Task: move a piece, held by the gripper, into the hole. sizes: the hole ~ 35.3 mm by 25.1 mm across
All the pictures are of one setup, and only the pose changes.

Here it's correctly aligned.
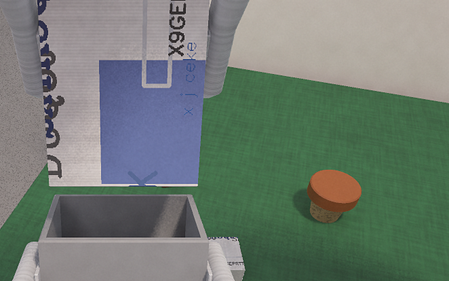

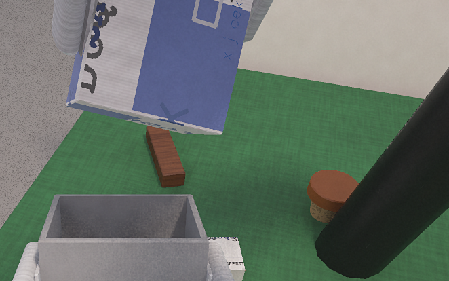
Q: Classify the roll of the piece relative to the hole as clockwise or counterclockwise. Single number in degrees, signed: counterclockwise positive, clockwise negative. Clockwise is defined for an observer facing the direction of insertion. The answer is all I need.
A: 11.8
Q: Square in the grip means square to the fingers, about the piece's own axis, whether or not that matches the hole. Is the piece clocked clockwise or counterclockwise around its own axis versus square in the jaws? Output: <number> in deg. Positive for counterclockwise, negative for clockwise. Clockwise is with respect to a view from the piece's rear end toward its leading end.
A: -7.8
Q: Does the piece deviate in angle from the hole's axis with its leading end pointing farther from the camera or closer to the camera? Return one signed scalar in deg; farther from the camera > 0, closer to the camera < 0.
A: -17.4

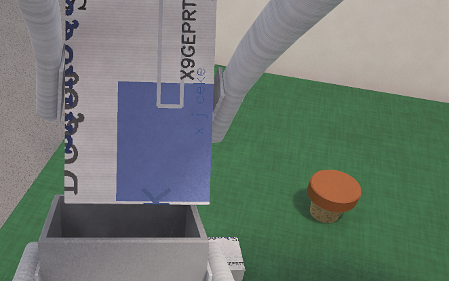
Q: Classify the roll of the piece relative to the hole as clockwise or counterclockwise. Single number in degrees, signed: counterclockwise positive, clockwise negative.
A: 3.5
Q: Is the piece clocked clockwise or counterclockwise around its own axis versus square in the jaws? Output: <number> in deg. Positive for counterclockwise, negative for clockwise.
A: -1.5
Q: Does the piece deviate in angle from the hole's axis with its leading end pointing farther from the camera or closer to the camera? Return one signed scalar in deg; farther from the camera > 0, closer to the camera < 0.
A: -17.1

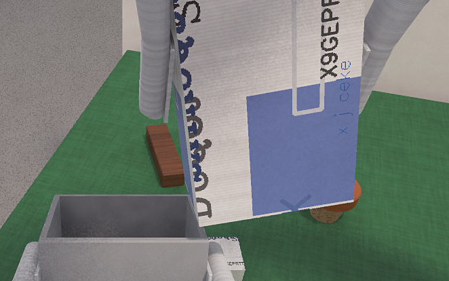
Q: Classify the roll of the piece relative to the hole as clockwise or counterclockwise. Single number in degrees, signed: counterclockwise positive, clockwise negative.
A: 1.0
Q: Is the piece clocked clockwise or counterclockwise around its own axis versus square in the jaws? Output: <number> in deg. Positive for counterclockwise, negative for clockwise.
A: 0.5
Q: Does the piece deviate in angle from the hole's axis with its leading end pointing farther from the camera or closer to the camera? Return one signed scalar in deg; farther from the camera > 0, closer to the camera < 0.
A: 7.0

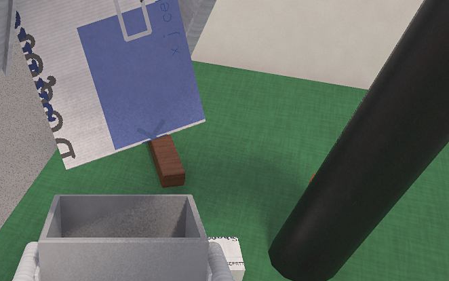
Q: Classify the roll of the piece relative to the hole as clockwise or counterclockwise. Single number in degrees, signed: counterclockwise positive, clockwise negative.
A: 11.2
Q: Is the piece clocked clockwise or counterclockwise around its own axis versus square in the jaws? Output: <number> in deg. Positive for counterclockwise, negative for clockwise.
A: -18.6
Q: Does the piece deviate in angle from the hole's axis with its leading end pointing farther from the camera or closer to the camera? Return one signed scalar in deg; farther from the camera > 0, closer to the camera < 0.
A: 0.6

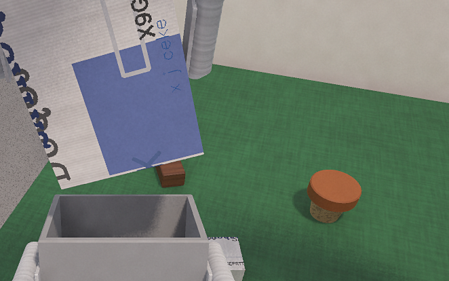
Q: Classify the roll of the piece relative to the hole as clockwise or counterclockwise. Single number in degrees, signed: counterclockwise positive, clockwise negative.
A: 0.0
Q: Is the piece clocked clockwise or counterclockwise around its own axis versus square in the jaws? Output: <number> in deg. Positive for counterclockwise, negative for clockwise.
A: 1.7
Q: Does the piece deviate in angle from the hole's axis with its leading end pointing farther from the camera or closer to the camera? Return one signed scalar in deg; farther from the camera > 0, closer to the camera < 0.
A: 13.0

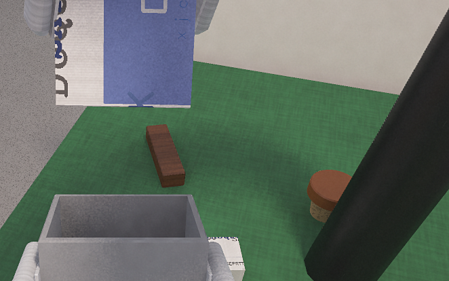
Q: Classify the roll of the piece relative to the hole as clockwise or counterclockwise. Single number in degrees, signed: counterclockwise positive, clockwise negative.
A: -0.8
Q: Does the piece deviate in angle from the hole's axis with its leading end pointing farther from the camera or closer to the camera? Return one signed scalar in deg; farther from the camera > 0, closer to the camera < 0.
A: -6.8

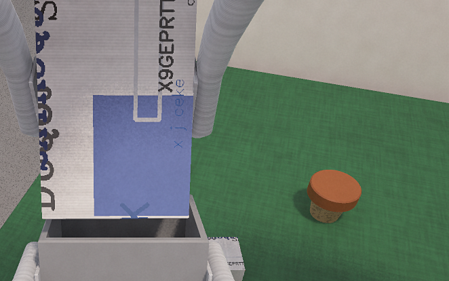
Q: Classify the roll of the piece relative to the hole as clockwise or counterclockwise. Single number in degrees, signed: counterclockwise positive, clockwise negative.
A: 2.1
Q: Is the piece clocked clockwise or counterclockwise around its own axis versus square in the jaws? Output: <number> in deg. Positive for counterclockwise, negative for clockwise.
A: 4.0
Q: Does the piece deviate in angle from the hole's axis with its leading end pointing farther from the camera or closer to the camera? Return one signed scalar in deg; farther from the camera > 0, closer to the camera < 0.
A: -9.4
